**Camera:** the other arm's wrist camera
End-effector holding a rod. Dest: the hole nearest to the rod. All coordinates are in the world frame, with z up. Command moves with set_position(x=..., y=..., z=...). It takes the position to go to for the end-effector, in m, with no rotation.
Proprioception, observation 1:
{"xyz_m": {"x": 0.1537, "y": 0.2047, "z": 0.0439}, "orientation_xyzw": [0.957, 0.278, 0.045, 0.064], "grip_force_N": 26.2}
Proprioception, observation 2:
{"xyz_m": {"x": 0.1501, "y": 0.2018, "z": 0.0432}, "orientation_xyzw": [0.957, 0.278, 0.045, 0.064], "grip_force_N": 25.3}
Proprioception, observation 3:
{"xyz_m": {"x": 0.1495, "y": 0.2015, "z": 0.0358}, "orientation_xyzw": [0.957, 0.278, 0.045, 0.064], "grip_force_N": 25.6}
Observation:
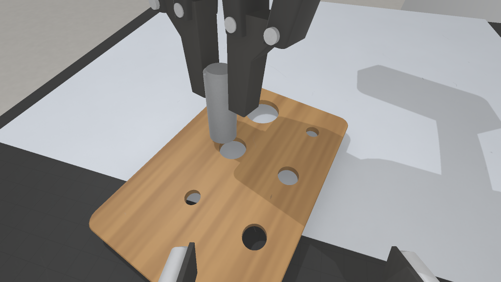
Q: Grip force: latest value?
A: 25.6 N
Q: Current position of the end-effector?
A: {"x": 0.1495, "y": 0.2015, "z": 0.0358}
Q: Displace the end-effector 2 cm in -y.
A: set_position(x=0.1495, y=0.1815, z=0.0358)
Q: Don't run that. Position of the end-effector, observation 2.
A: {"x": 0.1501, "y": 0.2018, "z": 0.0432}
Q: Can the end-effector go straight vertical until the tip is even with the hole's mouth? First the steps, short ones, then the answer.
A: Now at {"x": 0.1495, "y": 0.2015, "z": 0.0358}
Move by {"x": 0.0000, "y": 0.0000, "z": -0.0037}
x: 0.1495 + 0.0000 = 0.1495
y: 0.2015 + 0.0000 = 0.2015
z: 0.0358 - 0.0037 = 0.0321
Answer: set_position(x=0.1495, y=0.2015, z=0.0321)
